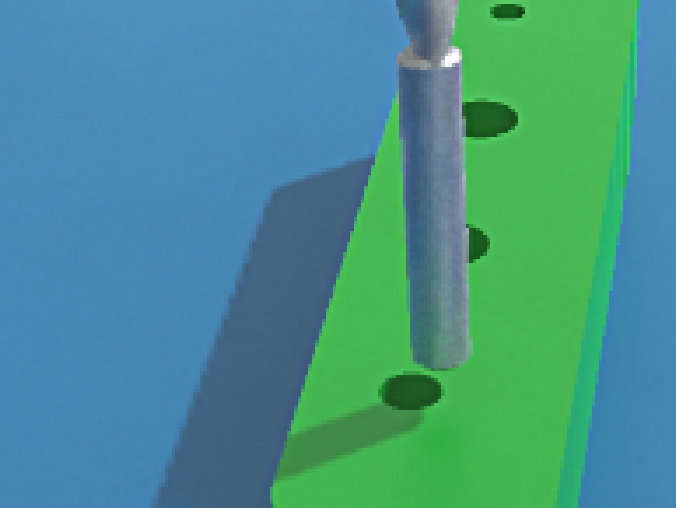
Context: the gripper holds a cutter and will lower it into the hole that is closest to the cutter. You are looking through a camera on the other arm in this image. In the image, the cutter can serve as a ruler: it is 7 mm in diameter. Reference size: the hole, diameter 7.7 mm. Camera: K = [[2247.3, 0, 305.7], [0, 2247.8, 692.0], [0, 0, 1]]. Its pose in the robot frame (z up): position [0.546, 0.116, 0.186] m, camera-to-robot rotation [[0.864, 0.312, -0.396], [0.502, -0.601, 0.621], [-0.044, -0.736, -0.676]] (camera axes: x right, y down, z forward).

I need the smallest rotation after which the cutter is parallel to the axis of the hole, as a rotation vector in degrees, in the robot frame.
[4, 4, 0]
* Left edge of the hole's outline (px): (378, 392)
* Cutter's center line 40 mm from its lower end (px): (427, 28)
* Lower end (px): (441, 359)
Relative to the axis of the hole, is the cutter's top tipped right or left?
Left
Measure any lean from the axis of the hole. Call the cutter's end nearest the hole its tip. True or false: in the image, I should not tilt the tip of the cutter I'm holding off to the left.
False
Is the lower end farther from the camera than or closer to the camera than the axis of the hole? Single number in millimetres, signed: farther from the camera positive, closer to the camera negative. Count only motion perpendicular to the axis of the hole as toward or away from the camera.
-1
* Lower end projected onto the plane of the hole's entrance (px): (441, 397)
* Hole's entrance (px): (410, 391)
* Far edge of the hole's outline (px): (410, 373)
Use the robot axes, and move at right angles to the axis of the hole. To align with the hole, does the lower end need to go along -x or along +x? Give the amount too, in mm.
-x, 4 mm
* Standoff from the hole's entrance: 5 mm
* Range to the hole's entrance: 27.1 cm
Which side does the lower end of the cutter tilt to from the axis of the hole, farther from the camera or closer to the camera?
Closer
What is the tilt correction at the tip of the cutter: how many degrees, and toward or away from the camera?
5° away from the camera
